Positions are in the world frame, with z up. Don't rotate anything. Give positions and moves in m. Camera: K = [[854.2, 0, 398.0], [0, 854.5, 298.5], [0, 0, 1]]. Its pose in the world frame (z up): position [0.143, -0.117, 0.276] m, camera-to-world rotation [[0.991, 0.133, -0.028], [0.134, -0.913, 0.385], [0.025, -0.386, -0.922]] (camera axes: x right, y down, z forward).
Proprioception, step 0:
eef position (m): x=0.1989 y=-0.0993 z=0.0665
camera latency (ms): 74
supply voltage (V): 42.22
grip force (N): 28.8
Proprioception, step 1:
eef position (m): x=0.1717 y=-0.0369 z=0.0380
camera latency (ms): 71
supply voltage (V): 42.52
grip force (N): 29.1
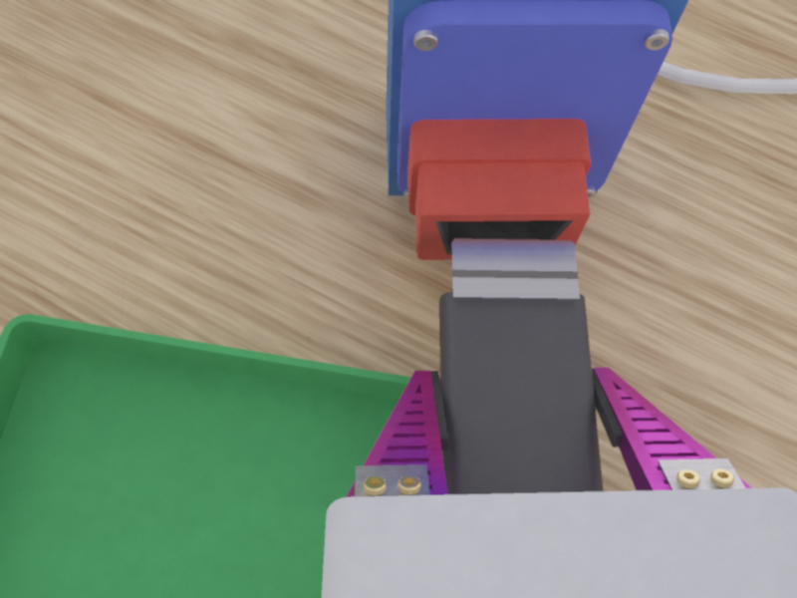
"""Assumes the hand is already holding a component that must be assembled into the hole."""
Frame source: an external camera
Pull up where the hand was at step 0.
x=0.1989 y=-0.0993 z=0.0665
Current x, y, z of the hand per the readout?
x=0.1717 y=-0.0369 z=0.0380
